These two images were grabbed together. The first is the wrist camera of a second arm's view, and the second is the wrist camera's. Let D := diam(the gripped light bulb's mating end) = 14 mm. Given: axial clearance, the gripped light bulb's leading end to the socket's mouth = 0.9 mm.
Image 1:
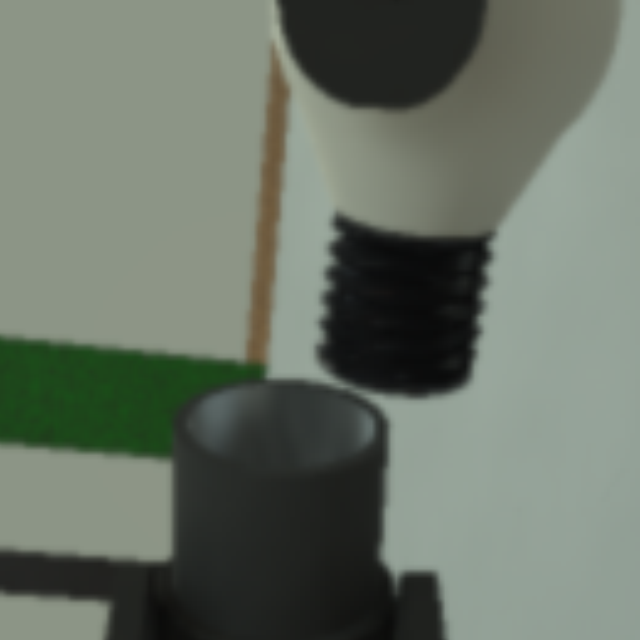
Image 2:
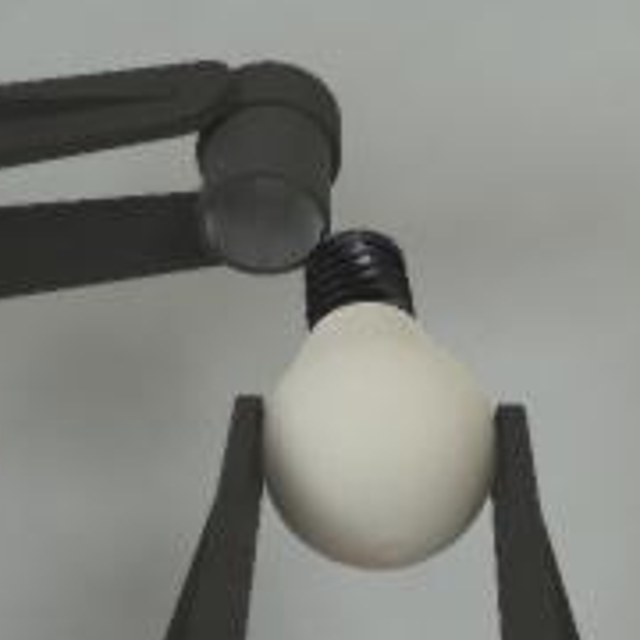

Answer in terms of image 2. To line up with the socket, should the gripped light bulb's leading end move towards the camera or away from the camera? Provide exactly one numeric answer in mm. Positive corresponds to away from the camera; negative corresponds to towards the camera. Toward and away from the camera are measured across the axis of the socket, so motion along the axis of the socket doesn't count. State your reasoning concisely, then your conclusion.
Image 2: leading end at [353, 264], socket at [263, 225]
Image 1: leading end at [393, 368], socket at [281, 423]
Let g be the gap along the axis, d the offset away from image 2's camera, and s the offset to the right in image 2
s ≈ 12.0 mm
In image 2 it looks 4.4 mm out along the axis: 0.62 g + 0.78 d - 0.05 s = 4.4
In image 1 it looks 5.0 mm out along the axis: 0.9 g - 0.15 d + 0.42 s = 5.0
Solving: g = 0.9 mm, d = 5.7 mm
=> -5.7
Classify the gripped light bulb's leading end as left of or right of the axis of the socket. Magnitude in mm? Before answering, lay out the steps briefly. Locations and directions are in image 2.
Leading end at [353, 264], socket at [263, 225]
Gap along the axis ≈ 0.9 mm
Pushed straight in, it lands at [353, 260]
Its miss has a component of 90.8 px right
Scale that way ≈ 7.55 px/mm
Offset = 90.8 / 7.55 = 12.0 mm
=> right, 12.0 mm
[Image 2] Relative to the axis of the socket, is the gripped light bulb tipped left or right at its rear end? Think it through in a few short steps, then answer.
Leading end at [353, 264]
30 mm back along its center line: [378, 444]
If it were straight, that would be at [357, 435]
The difference has a component of 20.8 px right
At about 8.72 px/mm, that's 20.8 / 8.72 = 2.4 mm
Its rear end leans asin(2.4 / 30) = 5° that way, so its leading end points left
=> right
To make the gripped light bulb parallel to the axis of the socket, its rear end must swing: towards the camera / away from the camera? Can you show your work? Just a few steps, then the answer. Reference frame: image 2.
If it were straight, the gripped light bulb would be seen about 40° from end-on
It's seen about 44° from end-on
Its rear end leans 44 - 40 = 4° away from the camera, so its leading end points towards the camera
=> towards
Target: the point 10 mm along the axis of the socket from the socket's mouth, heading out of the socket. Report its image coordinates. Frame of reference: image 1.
[285, 309]
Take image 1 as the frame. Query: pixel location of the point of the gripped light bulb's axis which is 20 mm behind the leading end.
[426, 140]
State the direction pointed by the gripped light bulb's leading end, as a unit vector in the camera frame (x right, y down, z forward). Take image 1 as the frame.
[-0.10, 0.92, 0.38]
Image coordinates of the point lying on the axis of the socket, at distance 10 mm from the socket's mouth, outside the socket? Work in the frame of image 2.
[260, 275]
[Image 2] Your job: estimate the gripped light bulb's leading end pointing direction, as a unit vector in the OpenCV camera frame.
[-0.10, -0.68, 0.73]
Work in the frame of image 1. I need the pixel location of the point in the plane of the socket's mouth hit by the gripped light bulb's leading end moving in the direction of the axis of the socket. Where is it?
[392, 378]
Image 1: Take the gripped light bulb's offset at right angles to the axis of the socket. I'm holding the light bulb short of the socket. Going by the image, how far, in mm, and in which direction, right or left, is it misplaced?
9.1 mm, right
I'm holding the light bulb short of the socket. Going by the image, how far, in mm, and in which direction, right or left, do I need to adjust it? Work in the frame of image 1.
9.1 mm, left
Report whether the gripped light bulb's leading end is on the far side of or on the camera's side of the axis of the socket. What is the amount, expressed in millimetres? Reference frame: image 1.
far side, 9.8 mm
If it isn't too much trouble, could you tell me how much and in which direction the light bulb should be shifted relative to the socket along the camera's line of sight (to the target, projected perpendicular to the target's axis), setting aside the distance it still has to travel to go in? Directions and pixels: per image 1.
9.8 mm toward the camera
